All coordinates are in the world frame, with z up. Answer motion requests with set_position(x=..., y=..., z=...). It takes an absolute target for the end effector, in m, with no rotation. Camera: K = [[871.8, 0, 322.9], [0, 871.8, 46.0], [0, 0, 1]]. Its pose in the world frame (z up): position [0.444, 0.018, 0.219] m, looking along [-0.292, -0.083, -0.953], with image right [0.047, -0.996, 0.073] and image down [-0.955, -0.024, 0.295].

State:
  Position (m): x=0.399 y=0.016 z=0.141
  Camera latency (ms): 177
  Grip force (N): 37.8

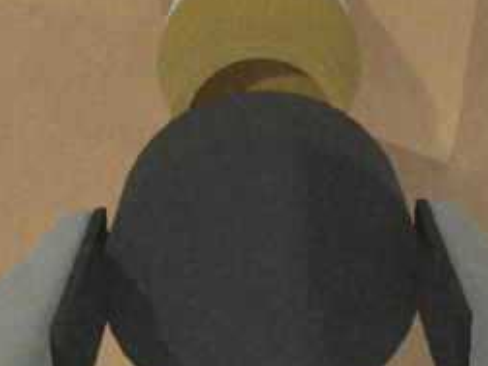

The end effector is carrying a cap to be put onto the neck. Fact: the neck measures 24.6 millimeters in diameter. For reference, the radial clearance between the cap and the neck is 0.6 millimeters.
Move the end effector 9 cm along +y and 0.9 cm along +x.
set_position(x=0.408, y=0.106, z=0.141)
